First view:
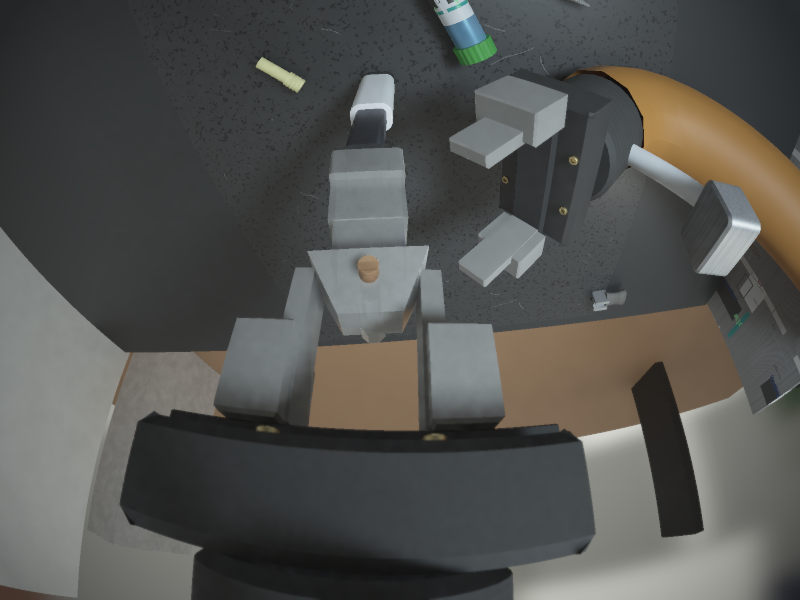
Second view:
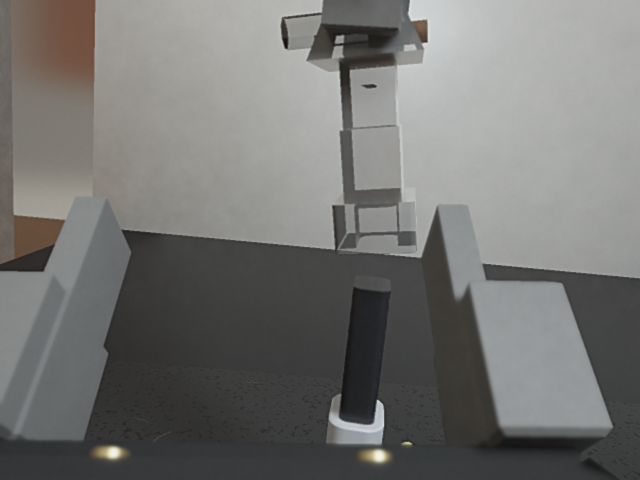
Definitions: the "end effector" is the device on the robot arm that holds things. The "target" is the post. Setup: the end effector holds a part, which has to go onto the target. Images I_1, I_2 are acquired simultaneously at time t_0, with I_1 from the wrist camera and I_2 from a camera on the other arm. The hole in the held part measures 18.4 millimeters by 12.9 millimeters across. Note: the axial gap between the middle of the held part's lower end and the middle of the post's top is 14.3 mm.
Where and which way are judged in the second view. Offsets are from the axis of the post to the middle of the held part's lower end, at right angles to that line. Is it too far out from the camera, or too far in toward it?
Too far in toward the camera, 2.7 mm.
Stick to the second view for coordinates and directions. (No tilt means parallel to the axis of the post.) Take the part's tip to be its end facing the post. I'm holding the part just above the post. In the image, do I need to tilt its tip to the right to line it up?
No
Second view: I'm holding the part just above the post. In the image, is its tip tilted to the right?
Yes
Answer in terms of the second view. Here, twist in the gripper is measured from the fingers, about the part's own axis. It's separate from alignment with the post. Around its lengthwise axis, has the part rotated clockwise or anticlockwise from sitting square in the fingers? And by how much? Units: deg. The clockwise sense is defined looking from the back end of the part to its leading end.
0°
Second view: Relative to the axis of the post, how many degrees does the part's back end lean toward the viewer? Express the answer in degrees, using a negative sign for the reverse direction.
4
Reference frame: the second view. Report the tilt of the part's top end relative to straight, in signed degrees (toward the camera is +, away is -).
+4°
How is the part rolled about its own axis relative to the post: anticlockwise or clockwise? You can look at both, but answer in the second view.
Clockwise
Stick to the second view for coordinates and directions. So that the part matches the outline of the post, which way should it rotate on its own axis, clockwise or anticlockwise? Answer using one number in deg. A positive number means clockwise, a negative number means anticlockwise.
-4
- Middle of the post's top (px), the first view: (364, 155)
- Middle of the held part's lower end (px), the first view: (367, 169)
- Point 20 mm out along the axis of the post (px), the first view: (360, 177)
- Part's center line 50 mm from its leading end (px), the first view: (369, 265)
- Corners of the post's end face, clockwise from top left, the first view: (344, 145), (382, 143), (383, 165), (347, 167)
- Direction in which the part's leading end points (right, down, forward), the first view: [-0.07, -0.87, 0.49]
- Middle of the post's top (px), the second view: (372, 283)
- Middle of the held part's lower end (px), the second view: (378, 242)
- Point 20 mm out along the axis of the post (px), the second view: (379, 222)
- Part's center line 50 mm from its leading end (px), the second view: (370, 77)
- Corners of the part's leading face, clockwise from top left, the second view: (347, 232), (416, 230), (417, 253), (334, 255)
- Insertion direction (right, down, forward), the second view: [-0.10, 0.98, 0.18]
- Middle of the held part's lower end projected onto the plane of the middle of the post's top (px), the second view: (373, 285)
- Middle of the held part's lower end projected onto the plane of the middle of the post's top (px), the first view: (370, 154)
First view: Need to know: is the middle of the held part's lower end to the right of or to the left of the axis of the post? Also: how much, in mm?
Right, 2.6 mm
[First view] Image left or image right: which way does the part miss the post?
Image right
